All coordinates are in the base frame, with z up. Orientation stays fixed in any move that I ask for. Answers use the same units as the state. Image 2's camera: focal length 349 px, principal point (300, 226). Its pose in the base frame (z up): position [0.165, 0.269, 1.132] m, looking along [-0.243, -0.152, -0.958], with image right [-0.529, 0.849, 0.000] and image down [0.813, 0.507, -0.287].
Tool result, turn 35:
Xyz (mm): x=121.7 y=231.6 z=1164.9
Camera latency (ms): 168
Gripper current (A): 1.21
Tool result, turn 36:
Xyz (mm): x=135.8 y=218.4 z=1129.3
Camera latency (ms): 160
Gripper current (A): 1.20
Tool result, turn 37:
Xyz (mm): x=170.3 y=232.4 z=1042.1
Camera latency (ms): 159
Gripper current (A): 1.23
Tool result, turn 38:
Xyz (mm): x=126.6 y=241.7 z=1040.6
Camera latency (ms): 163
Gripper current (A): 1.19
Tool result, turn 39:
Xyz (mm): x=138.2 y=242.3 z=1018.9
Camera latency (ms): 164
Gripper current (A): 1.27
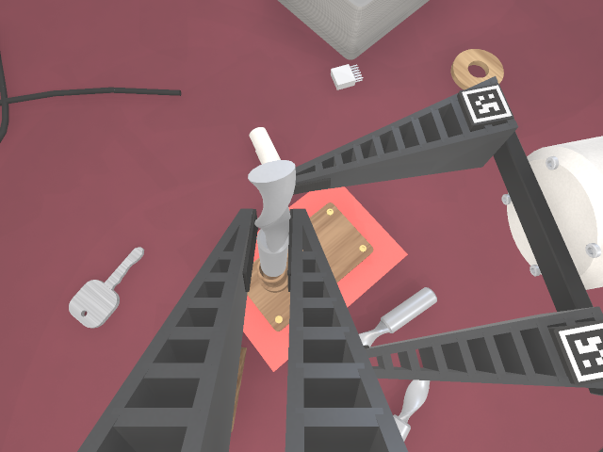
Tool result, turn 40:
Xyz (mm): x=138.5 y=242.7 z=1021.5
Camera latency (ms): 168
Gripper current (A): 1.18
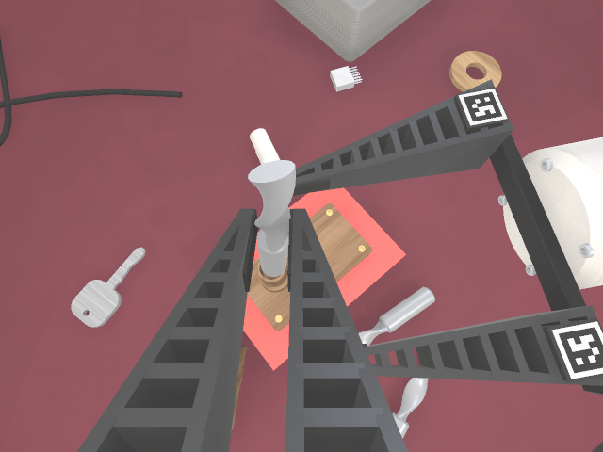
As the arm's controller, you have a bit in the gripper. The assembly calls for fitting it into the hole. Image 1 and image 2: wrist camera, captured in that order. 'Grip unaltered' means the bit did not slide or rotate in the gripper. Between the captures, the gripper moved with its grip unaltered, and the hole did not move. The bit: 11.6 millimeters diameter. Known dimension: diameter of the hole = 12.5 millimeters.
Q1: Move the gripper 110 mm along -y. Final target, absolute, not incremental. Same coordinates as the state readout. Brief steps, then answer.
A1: Now at x=138.5 y=242.7 z=1021.5
Move by x=0.0 y=-110.0 z=0.0
x: 138.5 + 0.0 = 138.5
y: 242.7 - 110.0 = 132.7
z: 1021.5 + 0.0 = 1021.5
=> x=138.5 y=132.7 z=1021.5

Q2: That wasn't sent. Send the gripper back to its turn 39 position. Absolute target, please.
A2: x=138.2 y=242.3 z=1018.9

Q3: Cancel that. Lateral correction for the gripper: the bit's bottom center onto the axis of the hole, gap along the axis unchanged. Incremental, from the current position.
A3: x=-0.7 y=-3.7 z=0.0
